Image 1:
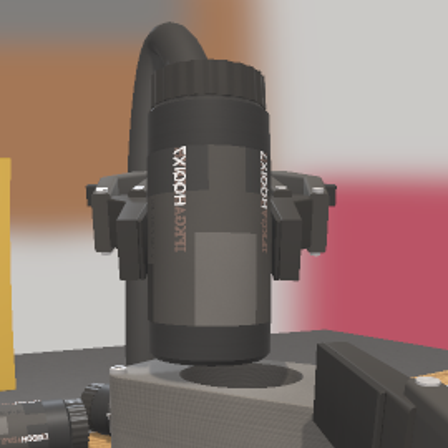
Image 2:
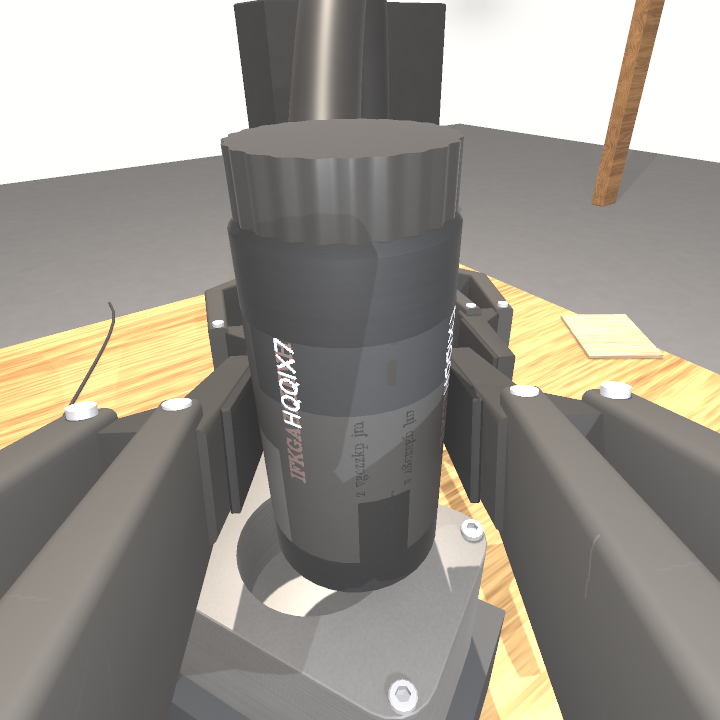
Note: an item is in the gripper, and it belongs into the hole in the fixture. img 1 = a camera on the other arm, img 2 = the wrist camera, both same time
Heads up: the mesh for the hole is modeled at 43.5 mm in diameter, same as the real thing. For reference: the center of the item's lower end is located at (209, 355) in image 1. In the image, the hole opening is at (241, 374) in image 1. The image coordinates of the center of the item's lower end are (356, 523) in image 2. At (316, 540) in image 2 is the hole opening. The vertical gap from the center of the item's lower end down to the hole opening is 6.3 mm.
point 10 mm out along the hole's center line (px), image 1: (241, 345)
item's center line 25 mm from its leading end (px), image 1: (209, 283)
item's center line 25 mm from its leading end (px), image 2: (354, 455)
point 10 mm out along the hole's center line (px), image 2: (314, 515)
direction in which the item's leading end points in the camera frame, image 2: [0.02, 0.85, 0.53]
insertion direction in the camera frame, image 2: [0.02, 0.85, 0.53]
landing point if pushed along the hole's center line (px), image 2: (357, 539)
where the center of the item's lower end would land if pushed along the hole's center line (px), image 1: (209, 373)
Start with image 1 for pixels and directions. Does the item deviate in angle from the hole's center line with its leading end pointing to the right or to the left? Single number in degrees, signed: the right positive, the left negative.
0
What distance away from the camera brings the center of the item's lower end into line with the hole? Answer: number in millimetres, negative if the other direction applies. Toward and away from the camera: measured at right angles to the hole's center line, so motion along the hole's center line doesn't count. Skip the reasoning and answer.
-0.1
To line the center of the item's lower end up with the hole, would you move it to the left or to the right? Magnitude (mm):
11.2 mm right
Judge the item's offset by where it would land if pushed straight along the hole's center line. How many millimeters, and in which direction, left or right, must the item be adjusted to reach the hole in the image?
11.2 mm, right
